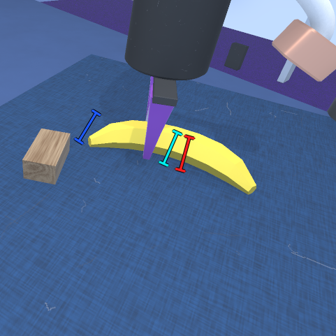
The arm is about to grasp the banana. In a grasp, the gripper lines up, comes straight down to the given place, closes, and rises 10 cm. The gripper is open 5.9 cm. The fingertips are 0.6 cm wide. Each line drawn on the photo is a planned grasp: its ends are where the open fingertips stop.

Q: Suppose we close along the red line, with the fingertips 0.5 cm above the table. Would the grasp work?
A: Yes
